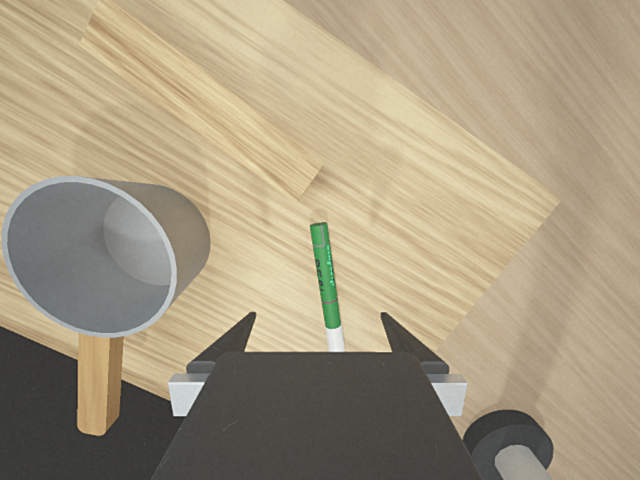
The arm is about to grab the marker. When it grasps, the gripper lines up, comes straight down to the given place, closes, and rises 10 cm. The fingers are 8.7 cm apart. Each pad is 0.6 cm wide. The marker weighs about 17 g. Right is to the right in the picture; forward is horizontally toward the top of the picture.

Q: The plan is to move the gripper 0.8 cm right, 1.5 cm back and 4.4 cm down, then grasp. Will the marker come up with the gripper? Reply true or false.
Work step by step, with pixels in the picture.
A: Open fingertips: (278, 303) and (376, 303)
Their height above the table: 2.2 cm
Way in: clear.
Between the pads: nothing. They close 0.6 cm short of it.
Answer: false

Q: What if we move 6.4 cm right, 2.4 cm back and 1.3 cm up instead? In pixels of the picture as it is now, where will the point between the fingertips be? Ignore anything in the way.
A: (413, 356)

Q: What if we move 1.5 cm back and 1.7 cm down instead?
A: (318, 319)
